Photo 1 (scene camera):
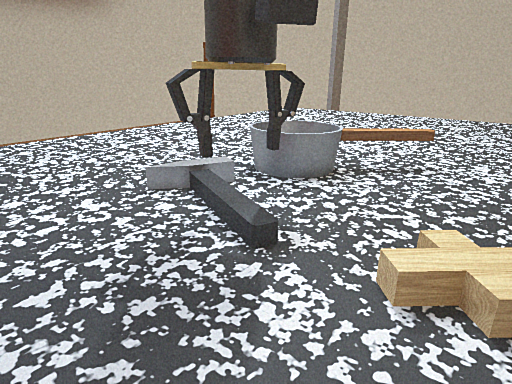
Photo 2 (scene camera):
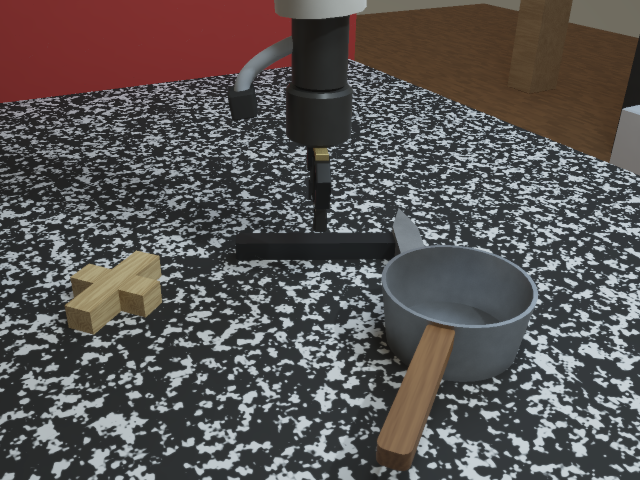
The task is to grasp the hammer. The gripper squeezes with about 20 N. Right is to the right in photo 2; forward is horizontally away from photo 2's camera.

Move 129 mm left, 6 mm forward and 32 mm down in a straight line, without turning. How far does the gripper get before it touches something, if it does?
All the way
